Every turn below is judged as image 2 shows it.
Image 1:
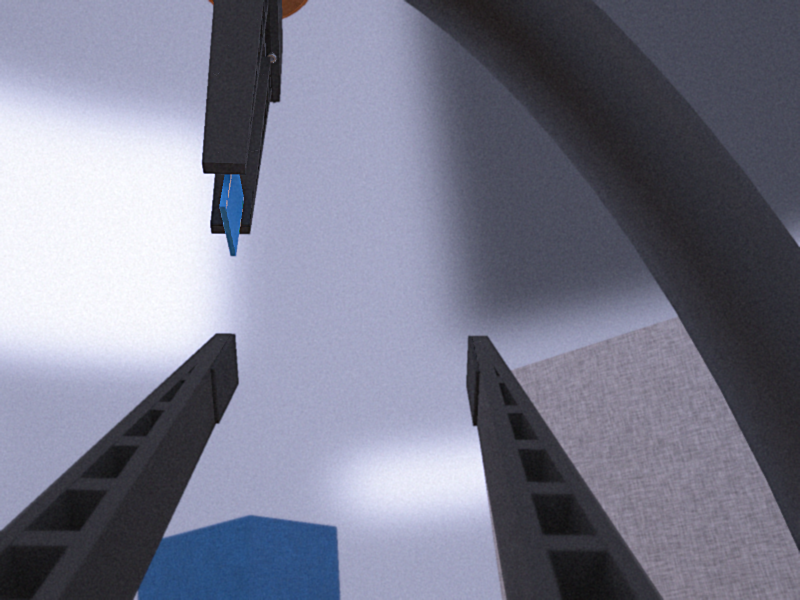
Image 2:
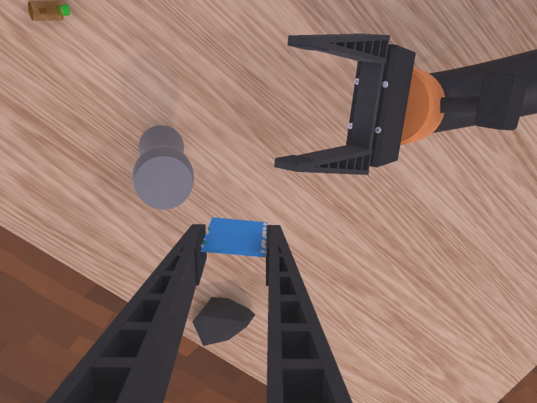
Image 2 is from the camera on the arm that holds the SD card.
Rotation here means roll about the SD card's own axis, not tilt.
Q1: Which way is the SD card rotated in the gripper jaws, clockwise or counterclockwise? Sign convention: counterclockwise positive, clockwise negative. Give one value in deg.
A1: -5
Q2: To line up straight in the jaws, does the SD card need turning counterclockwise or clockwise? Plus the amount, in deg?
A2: counterclockwise, 5 degrees
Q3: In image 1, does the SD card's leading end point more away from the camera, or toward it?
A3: toward
